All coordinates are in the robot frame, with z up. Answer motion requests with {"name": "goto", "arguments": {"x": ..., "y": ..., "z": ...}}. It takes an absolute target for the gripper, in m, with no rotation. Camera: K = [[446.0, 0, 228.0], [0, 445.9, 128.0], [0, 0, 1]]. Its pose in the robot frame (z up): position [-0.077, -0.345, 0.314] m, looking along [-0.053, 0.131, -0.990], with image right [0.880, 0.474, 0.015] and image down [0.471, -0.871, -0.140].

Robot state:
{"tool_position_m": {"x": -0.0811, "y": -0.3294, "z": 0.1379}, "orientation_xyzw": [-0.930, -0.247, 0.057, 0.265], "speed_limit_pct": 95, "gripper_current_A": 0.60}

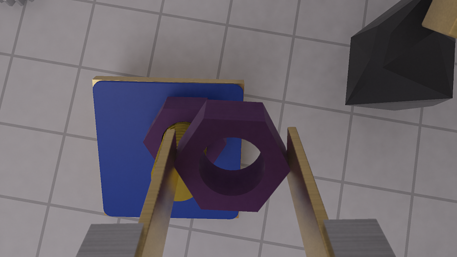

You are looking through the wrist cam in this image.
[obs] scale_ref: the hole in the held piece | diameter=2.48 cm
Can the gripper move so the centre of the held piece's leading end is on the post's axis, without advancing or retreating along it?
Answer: {"name": "goto", "arguments": {"x": -0.0943, "y": -0.3568, "z": 0.1271}}
